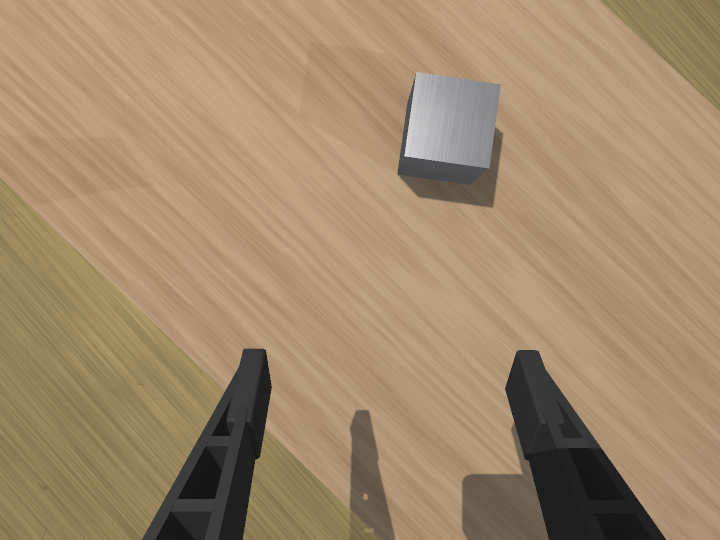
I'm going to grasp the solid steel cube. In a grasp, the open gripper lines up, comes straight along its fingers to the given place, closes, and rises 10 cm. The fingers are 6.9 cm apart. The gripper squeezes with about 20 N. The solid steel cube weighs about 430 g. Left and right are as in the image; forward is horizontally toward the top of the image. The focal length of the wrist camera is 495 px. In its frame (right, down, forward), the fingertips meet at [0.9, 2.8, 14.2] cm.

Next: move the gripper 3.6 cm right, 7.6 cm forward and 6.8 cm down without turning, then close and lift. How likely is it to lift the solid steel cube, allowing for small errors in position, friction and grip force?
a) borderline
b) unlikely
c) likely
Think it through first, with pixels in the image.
Open fingertips: [382, 160] and [543, 161]
Their height above the table: 4.5 cm
Way in: clear.
Between the pads: nothing. They close 0.5 cm short of it.
Answer: b

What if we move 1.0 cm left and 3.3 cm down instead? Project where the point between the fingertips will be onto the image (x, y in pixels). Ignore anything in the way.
[353, 352]

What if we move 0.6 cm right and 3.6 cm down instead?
[399, 350]
